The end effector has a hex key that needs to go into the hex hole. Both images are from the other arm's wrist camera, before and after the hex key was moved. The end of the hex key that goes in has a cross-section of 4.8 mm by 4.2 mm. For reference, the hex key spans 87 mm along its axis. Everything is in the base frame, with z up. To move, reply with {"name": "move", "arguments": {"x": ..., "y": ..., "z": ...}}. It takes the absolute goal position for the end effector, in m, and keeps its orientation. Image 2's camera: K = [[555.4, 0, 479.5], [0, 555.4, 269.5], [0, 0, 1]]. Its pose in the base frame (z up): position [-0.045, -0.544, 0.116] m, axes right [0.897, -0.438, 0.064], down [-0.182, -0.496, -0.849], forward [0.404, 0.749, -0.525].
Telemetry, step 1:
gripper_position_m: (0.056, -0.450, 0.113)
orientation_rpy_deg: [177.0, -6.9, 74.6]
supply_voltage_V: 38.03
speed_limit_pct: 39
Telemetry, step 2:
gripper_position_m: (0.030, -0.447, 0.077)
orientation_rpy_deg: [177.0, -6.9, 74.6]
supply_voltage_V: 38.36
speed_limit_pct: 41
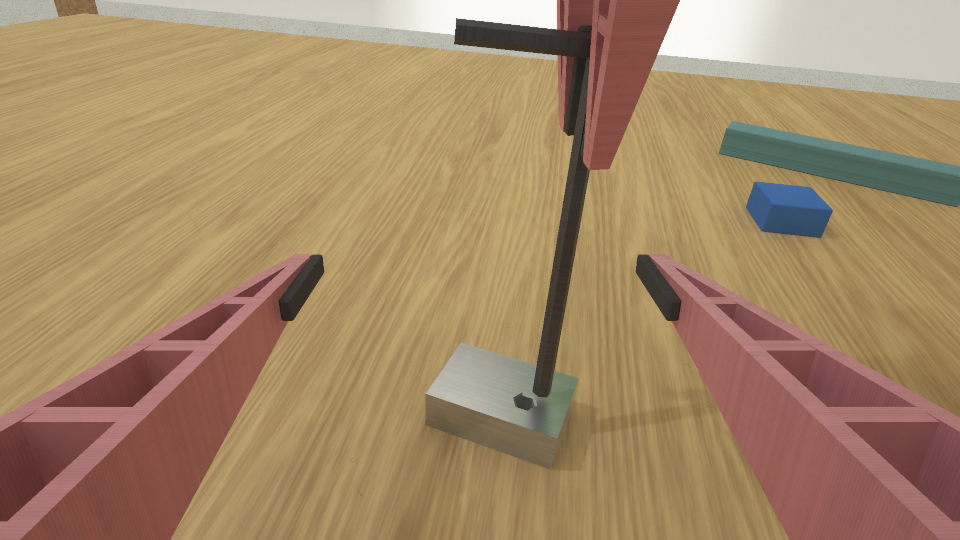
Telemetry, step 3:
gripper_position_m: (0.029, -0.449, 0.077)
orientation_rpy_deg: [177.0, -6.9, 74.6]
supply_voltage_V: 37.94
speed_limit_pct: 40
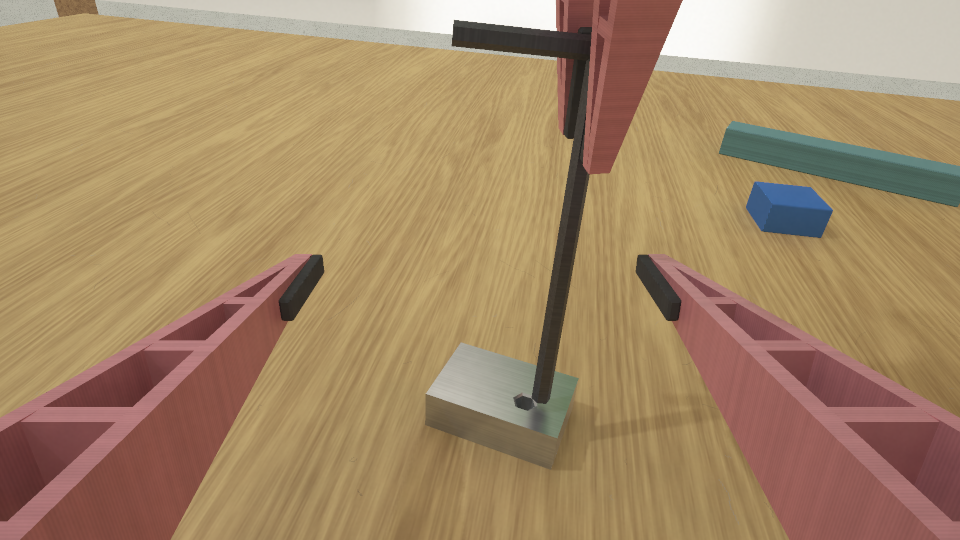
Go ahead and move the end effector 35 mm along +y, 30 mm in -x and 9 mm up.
{"name": "move", "arguments": {"x": -0.001, "y": -0.414, "z": 0.086}}
